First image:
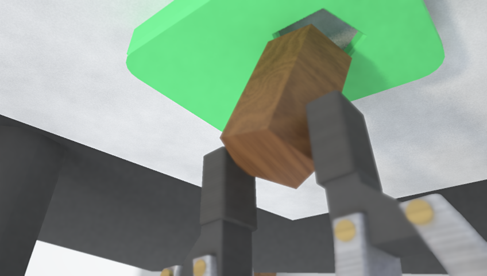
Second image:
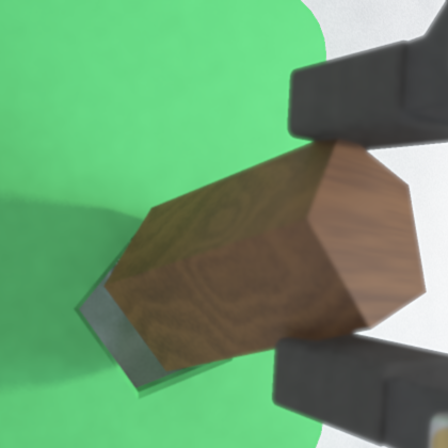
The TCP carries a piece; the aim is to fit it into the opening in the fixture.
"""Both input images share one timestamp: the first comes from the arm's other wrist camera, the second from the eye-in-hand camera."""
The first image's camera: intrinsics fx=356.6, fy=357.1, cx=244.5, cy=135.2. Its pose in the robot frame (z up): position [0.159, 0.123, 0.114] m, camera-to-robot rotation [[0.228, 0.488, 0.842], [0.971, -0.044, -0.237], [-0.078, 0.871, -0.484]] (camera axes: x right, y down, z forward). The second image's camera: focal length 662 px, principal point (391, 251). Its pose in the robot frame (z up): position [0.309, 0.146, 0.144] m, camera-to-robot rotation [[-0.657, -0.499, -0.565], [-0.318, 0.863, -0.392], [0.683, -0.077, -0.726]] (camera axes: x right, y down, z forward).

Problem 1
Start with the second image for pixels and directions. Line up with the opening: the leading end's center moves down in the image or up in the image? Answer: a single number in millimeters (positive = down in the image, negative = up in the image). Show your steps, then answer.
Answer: Leading end at (180, 288), opening at (168, 309)
Gap along the axis ≈ 4.9 mm
Pushed straight in, it lands at (169, 289)
Its miss has a component of 20.5 px up in the image
Scale that way ≈ 5.14 px/mm
Offset = 20.5 / 5.14 = 4.0 mm
Answer: 4.0

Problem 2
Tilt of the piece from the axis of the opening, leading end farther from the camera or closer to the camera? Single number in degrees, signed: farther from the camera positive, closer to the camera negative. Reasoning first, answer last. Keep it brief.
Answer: If it were straight, the piece would be seen about 26° from end-on
It's seen about 41° from end-on
Its back end leans 41 - 26 = 15° farther from the camera, so its leading end points closer to the camera
Answer: -15

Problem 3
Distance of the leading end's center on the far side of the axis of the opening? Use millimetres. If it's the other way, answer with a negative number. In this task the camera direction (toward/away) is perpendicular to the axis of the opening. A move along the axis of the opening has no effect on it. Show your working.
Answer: The second image: leading end at (180, 288), opening at (168, 309)
The first image: leading end at (307, 60), opening at (317, 45)
Let g be the gap along the axis, d the offset away from the second image's camera, and s the offset downward in the second image
s ≈ -4.0 mm
In the second image it looks 2.1 mm out along the axis: 0.42 g + 0.91 d + 0.03 s = 2.1
In the first image it looks 4.9 mm out along the axis: 0.73 g - 0.58 d - 0.37 s = 4.9
Solving: g = 4.8 mm, d = 0.2 mm
Answer: 0.2

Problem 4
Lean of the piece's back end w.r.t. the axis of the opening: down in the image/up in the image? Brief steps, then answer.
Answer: Leading end at (180, 288)
30 mm back along its center line: (300, 252)
If it were straight, that would be at (267, 281)
The difference has a component of 28.2 px up in the image
At about 6.18 px/mm, that's 28.2 / 6.18 = 4.6 mm
Its back end leans asin(4.6 / 30) = 9° that way, so its leading end points down in the image
Answer: up

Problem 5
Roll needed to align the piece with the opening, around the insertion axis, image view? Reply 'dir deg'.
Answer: cw 2

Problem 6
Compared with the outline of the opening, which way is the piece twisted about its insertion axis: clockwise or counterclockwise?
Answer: It's twisted counterclockwise.
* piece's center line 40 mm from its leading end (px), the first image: (273, 146)
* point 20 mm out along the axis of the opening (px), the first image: (318, 89)
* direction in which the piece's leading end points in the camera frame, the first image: [0.36, -0.78, 0.52]
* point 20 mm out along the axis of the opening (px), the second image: (219, 308)
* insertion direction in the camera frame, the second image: [-0.68, 0.08, 0.73]
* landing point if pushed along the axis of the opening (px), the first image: (307, 50)
